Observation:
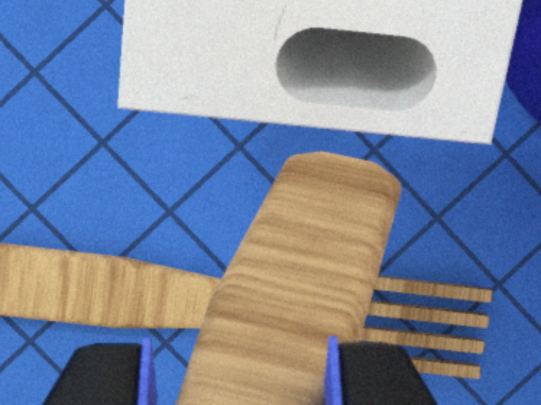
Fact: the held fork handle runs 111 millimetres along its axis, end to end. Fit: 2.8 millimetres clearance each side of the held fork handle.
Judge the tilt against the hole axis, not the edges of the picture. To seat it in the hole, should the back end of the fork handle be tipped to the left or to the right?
right
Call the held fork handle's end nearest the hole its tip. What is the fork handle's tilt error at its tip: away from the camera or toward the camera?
The tip is off by 6° away from the camera.
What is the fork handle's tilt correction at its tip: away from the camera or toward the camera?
The tip needs 6° toward the camera.
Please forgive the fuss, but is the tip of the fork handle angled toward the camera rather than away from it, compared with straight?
No
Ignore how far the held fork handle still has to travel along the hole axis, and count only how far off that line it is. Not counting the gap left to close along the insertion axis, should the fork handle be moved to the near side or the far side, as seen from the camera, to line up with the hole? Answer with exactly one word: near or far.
near
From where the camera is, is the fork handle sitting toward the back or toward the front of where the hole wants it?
back
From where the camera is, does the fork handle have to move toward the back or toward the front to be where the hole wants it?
front
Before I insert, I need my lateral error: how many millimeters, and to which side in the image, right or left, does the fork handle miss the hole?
4 mm, left
